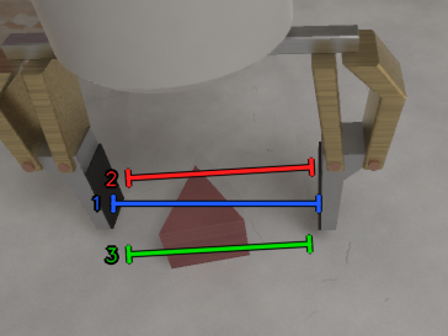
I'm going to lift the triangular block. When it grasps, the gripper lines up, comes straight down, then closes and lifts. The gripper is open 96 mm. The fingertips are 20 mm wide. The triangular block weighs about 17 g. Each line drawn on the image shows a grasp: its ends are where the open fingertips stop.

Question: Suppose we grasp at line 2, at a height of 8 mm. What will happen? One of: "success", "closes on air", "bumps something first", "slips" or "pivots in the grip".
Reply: closes on air
